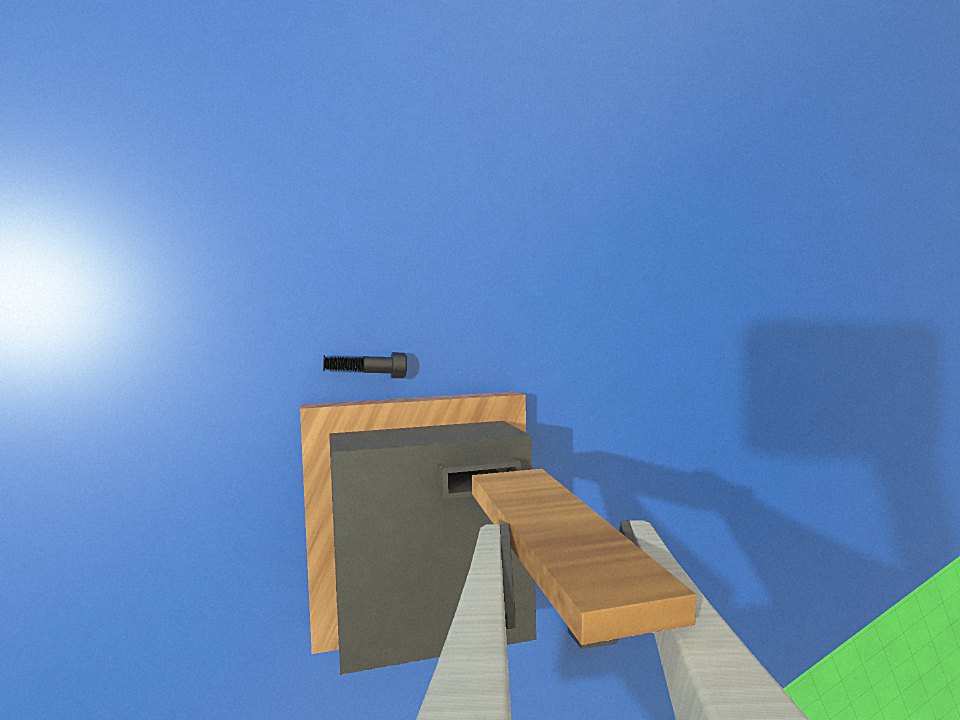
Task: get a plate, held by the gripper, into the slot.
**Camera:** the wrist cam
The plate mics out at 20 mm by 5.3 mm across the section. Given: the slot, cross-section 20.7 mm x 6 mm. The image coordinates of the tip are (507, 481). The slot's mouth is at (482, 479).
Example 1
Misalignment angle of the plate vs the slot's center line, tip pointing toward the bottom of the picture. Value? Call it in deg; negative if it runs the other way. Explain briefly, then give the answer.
Tip at (507, 481)
50 mm back along its center line: (586, 562)
If it were straight, that would be at (587, 547)
The difference has a component of 15.9 px toward the bottom of the picture
At about 5.17 px/mm, that's 15.9 / 5.17 = 3.1 mm
Its rear end leans asin(3.1 / 50) = 4° that way, so its tip points toward the top of the picture
Answer: -4

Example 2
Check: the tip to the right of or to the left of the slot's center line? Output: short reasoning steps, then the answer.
Tip at (507, 481), slot at (482, 479)
Gap along the axis ≈ 11.9 mm
Pushed straight in, it lands at (494, 470)
Its miss has a component of 12.0 px right
Scale that way ≈ 3.3 px/mm
Offset = 12.0 / 3.3 = 3.6 mm
Answer: Right

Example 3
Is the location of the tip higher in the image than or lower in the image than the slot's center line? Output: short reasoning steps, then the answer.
Tip at (507, 481), slot at (482, 479)
Gap along the axis ≈ 11.9 mm
Pushed straight in, it lands at (494, 470)
Its miss has a component of 8.3 px toward the top of the picture
Scale that way ≈ 3.39 px/mm
Offset = 8.3 / 3.39 = 2.4 mm
Answer: Higher

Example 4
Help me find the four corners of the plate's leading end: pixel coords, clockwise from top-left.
(471, 475), (541, 468), (541, 486), (471, 494)

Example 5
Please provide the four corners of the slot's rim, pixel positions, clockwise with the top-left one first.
(447, 473), (516, 466), (516, 486), (448, 493)

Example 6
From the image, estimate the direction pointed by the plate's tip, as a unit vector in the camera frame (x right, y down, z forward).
[-0.25, -0.11, 0.96]

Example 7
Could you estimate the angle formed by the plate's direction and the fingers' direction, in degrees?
27°

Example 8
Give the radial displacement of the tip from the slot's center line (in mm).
4.4 mm
